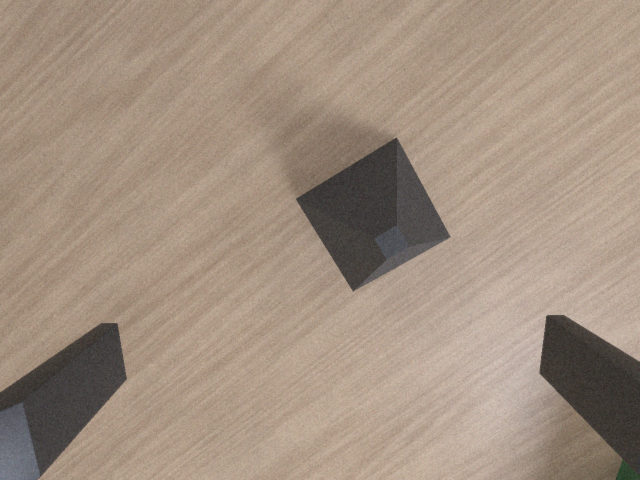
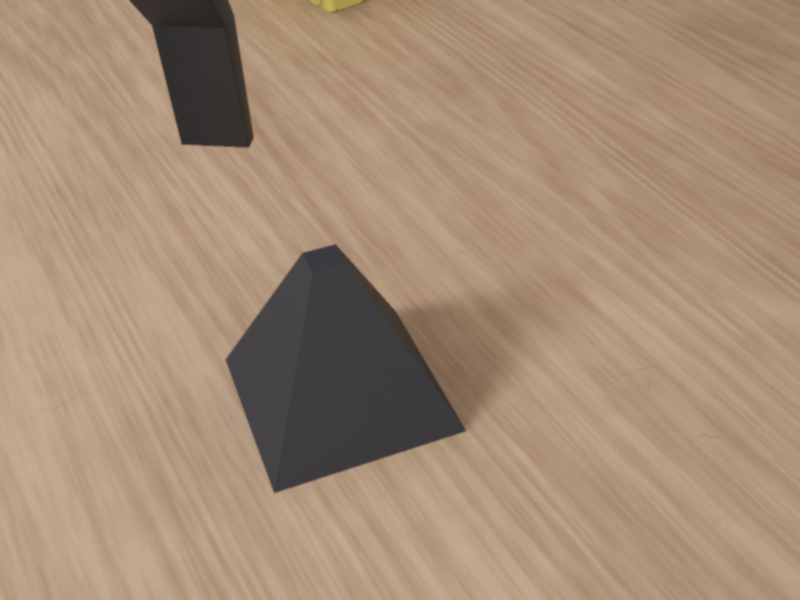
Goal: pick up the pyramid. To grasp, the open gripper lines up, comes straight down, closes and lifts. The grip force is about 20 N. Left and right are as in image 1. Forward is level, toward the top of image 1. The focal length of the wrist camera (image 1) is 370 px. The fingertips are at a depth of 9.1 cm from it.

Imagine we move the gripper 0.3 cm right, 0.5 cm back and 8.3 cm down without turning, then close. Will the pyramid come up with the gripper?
No

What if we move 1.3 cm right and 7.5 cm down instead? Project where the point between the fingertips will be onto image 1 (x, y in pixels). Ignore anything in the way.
[356, 261]

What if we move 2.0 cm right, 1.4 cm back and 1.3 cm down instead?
[398, 370]

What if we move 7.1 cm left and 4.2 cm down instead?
[130, 286]

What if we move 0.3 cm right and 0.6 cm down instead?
[341, 336]

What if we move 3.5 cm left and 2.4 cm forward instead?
[177, 254]

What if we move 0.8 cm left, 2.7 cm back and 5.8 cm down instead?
[309, 334]
